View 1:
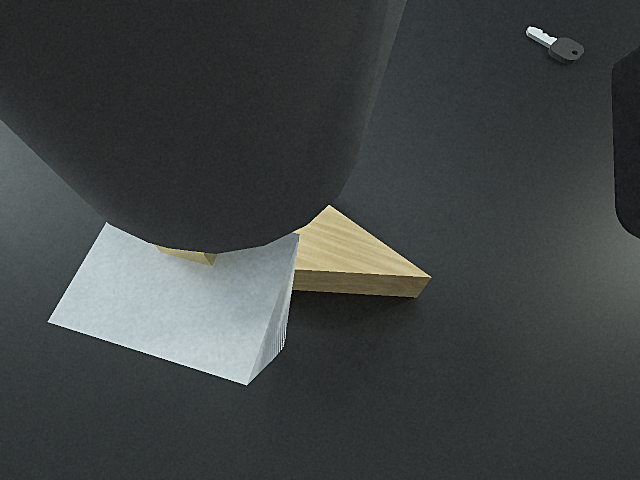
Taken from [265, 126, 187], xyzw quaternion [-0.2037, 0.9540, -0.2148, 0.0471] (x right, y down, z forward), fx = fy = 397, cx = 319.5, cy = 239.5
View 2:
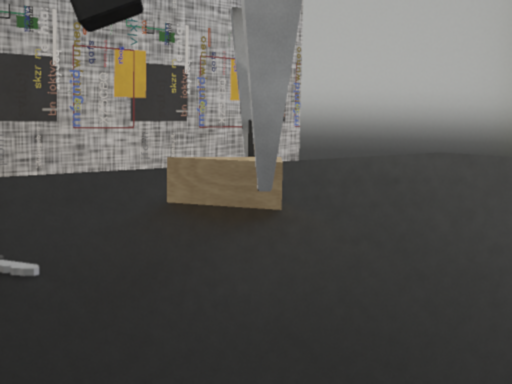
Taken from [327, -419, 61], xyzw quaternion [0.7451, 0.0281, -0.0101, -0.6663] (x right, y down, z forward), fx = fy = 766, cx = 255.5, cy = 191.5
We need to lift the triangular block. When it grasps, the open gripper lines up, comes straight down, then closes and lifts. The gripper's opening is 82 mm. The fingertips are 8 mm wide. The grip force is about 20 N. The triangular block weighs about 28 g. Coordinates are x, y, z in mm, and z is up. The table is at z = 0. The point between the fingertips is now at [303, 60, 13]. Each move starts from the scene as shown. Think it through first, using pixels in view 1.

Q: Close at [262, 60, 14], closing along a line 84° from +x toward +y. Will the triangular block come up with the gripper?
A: Open fingertips: [345, 365] and [424, 216]
Their height above the table: 14 mm
Way in: clear.
The fingers overlap it by 14 mm from their tips.
Width at the pads: 11 mm
Once gripped, the pads press on it about 20° from head-on.
Weight: about 28 g
Center of mass: [326, 252], 33 mm horizontally from the middle of where it's gripped
The pads can hold that.
Answer: Yes

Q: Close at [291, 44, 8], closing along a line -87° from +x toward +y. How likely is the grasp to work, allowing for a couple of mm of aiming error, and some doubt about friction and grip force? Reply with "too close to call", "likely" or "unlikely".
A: Open fingertips: [311, 315] and [367, 176]
Their height above the table: 8 mm
Way in: clear.
The fingers overlap it by 21 mm from their tips.
Width at the pads: 29 mm
Once gripped, the pads press on it about 20° from head-on.
Weight: about 28 g
Center of mass: [326, 252], 4 mm horizontally from the middle of where it's gripped
The pads can hold that.
Answer: likely

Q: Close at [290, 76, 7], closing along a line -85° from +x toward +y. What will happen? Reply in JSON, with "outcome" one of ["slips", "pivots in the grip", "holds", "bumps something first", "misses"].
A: Open fingertips: [284, 384] and [343, 224]
Their height above the table: 7 mm
Way in: clear.
The fingers overlap it by 22 mm from their tips.
Width at the pads: 31 mm
Once gripped, the pads press on it about 20° from head-on.
Weight: about 28 g
Center of mass: [326, 252], 2 mm horizontally from the middle of where it's gripped
The pads can hold that.
Answer: {"outcome": "holds"}
